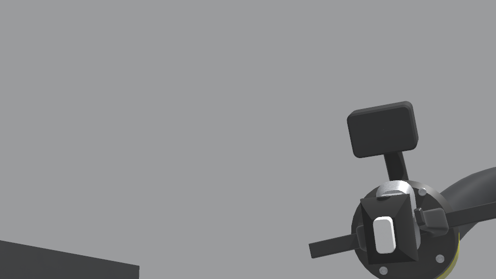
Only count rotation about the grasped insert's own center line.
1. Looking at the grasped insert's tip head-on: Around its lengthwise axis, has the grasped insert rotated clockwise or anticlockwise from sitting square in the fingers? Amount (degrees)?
7 deg clockwise

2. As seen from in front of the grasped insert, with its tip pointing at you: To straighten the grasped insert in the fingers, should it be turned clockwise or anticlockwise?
anticlockwise
